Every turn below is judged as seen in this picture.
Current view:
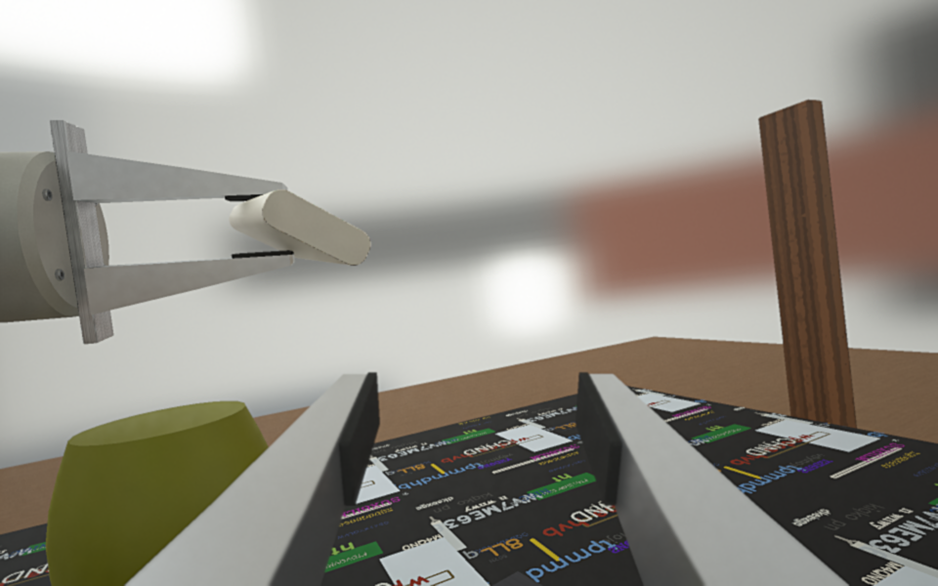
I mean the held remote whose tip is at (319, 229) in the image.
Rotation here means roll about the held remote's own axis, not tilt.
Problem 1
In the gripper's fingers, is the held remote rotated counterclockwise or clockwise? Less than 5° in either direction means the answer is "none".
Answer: Clockwise
